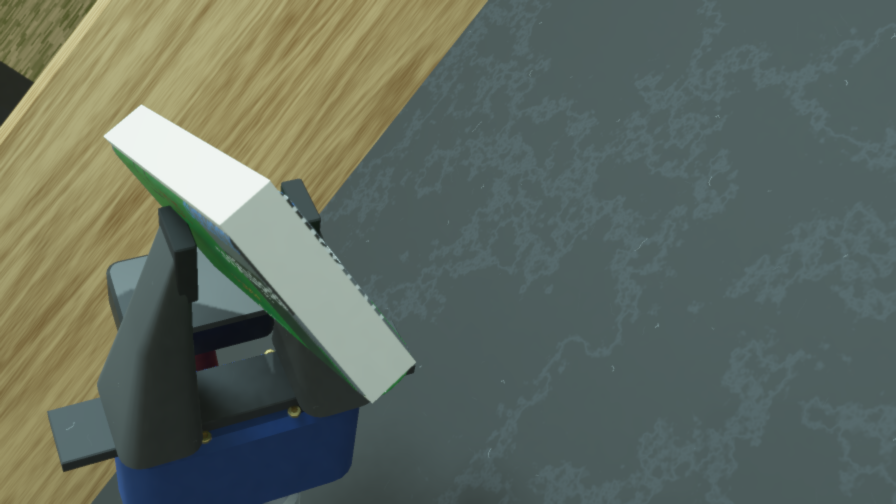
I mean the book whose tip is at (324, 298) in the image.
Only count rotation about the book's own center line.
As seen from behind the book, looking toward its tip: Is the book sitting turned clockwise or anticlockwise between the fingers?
clockwise
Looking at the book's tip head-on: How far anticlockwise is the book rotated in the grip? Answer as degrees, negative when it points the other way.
29
